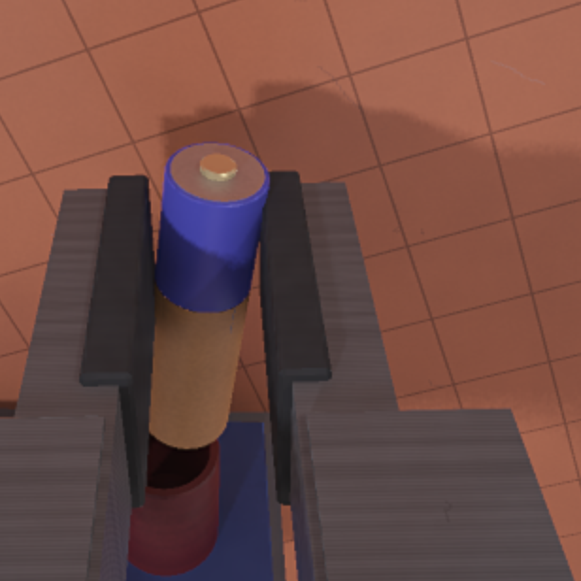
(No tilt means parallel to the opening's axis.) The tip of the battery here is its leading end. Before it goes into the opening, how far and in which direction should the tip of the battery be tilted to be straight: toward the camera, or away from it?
2° toward the camera
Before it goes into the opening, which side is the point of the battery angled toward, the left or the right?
It's angled toward the left.
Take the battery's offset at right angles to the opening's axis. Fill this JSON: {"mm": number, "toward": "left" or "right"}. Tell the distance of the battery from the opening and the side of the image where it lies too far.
{"mm": 3.3, "toward": "right"}
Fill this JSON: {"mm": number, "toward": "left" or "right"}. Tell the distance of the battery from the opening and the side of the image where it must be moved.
{"mm": 3.3, "toward": "left"}
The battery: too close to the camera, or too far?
Too close
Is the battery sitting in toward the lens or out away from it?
in
